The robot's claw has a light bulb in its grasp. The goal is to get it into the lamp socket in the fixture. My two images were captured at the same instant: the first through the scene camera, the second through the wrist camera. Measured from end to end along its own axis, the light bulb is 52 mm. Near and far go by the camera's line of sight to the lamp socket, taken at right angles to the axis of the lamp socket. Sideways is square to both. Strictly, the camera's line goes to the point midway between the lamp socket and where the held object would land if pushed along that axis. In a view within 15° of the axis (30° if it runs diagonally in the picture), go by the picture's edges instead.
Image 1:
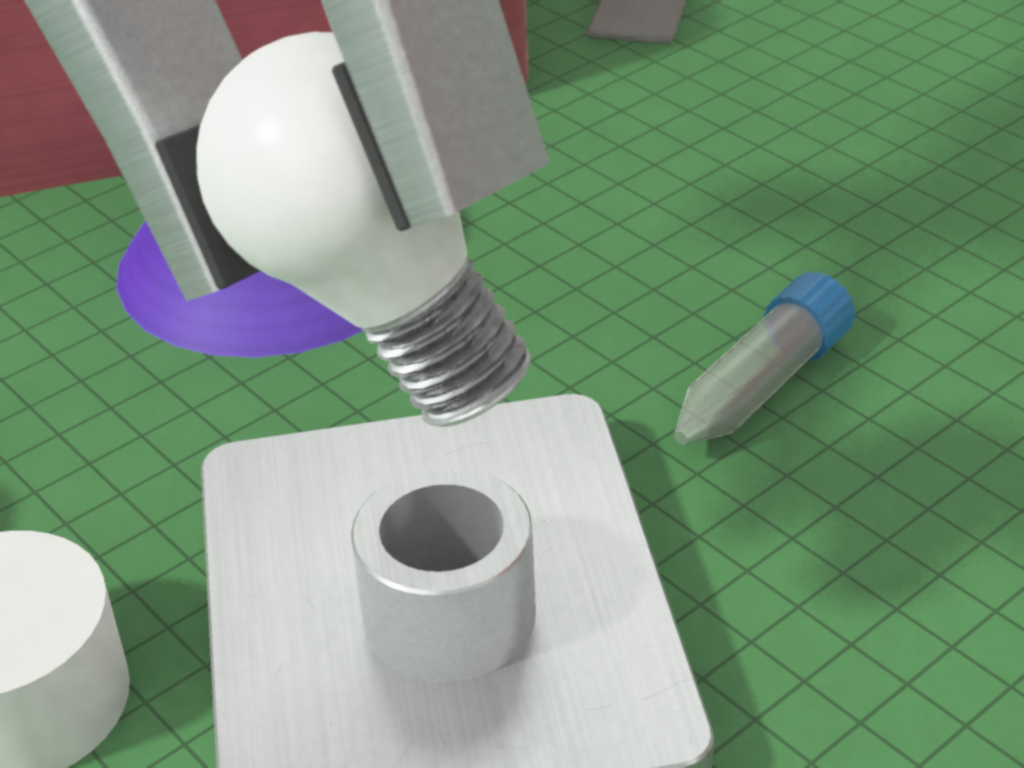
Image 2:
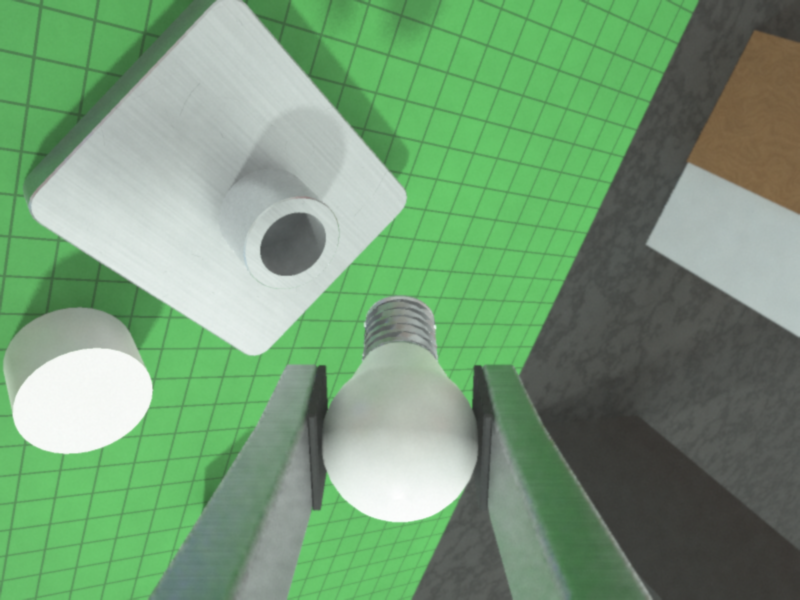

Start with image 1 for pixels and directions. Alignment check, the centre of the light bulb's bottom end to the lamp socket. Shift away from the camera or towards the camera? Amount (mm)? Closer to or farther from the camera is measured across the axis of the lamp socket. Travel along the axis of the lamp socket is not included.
away, 11 mm
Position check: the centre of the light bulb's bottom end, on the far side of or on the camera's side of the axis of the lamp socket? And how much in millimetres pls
camera's side, 11 mm
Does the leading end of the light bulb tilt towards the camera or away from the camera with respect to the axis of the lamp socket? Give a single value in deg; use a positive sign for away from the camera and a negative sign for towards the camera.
-14.1
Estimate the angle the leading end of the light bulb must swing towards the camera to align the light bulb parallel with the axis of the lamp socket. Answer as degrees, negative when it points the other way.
-14.1
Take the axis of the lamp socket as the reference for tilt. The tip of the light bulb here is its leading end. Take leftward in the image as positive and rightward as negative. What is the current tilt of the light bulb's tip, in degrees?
-27.5°
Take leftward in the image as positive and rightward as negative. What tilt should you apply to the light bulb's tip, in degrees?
27.5°
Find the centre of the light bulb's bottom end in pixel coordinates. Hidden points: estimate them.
(479, 388)
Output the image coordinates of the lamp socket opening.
(441, 526)
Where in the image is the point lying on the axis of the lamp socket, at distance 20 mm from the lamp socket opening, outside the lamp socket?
(432, 424)
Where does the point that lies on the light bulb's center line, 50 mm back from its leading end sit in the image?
(261, 67)
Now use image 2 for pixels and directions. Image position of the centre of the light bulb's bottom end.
(399, 320)
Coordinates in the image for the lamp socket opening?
(293, 244)
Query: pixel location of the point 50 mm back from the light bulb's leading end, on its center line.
(399, 498)
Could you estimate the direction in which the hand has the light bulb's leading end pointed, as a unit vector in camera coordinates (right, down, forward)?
[0.00, -0.63, 0.78]
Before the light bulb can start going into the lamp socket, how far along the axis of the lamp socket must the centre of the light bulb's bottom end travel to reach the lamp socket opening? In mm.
35 mm
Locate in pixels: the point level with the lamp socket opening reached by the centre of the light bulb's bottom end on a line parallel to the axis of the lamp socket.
(334, 252)
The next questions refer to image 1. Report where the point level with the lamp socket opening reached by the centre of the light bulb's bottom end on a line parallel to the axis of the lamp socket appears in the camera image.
(491, 576)
